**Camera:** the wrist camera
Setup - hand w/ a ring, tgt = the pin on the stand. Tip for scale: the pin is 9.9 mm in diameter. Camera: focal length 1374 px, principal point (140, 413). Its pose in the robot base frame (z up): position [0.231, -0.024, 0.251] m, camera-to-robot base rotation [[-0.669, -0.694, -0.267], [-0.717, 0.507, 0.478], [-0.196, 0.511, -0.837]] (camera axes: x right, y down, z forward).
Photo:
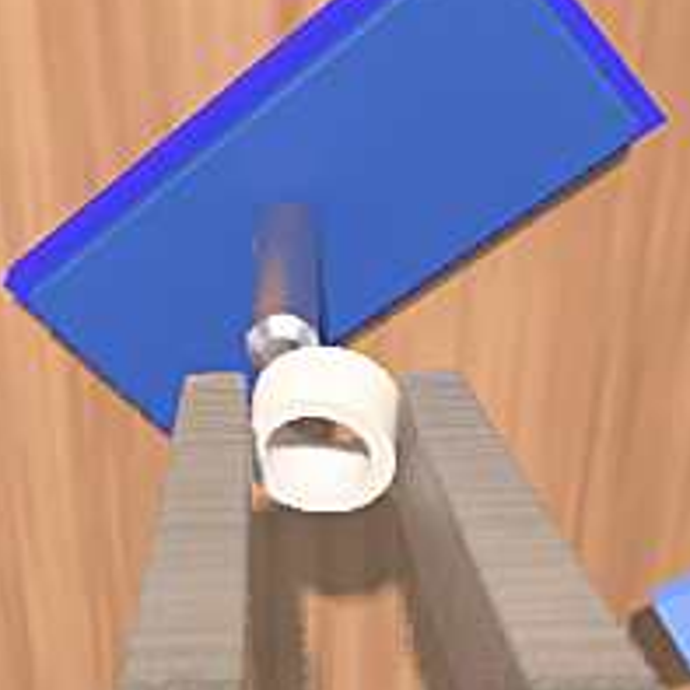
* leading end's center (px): (327, 403)
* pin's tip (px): (282, 354)
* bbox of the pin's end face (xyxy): [260, 336, 303, 371]
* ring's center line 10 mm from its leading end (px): (318, 451)
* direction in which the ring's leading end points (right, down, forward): [0.21, -0.65, 0.73]
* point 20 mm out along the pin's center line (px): (278, 444)
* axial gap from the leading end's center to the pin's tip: 1.7 mm
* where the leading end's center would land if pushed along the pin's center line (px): (327, 396)

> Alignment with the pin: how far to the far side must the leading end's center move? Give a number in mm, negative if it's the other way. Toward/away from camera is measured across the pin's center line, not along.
-7.0

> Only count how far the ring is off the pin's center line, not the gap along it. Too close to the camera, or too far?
Too far.

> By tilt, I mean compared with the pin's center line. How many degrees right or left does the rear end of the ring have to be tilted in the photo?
6.6° right.

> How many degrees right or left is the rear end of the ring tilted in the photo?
6.6° left.

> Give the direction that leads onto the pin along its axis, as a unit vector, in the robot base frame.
[0.13, 0.00, -0.99]
